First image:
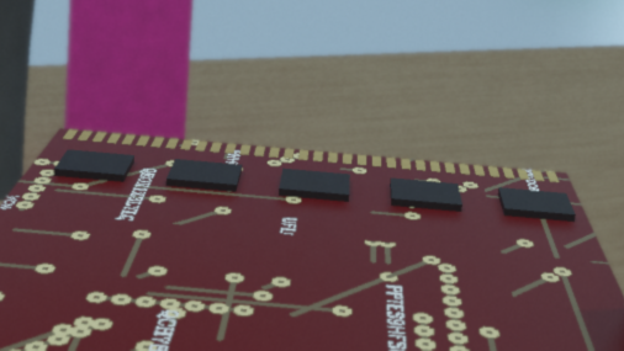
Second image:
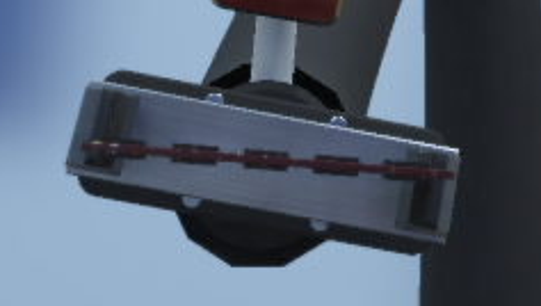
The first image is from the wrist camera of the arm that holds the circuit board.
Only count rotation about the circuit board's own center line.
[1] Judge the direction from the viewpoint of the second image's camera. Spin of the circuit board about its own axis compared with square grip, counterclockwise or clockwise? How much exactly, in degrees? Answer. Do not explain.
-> 6 degrees counterclockwise

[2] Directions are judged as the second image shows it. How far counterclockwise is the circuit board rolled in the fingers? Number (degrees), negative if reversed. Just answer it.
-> 6

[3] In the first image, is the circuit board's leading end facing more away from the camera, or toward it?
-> away
